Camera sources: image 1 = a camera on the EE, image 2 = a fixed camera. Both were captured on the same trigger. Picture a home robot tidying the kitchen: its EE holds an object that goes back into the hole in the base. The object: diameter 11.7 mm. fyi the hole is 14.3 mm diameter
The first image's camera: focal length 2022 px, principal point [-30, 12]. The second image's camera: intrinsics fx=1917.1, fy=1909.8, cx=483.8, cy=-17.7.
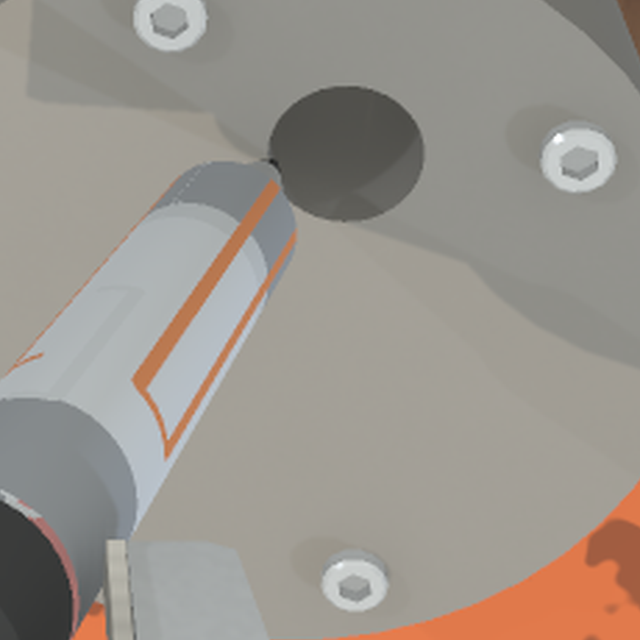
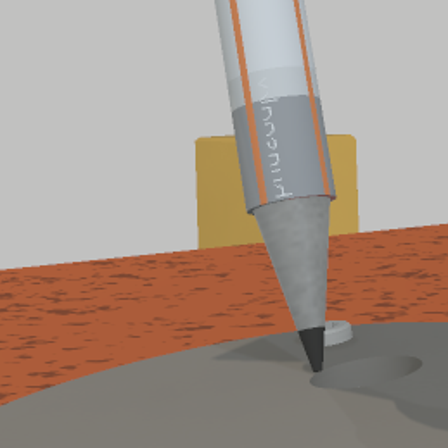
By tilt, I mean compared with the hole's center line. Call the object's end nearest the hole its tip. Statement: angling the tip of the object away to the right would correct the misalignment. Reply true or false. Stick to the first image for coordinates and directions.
false

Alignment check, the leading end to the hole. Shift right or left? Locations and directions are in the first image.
Right

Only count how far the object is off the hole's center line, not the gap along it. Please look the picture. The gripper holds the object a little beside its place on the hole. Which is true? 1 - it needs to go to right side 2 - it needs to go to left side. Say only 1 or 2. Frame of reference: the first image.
1

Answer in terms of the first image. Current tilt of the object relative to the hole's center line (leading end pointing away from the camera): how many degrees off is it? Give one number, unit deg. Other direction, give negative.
+14.5

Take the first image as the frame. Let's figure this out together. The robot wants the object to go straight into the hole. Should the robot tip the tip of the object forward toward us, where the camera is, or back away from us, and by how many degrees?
Forward toward us, 14.5 degrees.

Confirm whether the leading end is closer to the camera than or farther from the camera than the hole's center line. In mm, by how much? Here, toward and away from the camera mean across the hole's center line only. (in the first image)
Farther, 0.6 mm
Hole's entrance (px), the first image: [345, 155]
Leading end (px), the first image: [272, 165]
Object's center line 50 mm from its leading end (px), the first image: [145, 342]
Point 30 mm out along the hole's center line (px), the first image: [360, 335]
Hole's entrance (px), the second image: [366, 371]
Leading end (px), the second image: [317, 371]
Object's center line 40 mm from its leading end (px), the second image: [269, 67]
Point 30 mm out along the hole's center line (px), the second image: [329, 136]
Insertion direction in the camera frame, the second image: [0.15, 0.99, 0.05]
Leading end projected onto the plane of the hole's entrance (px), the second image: [318, 373]
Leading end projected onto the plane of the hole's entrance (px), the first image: [272, 163]
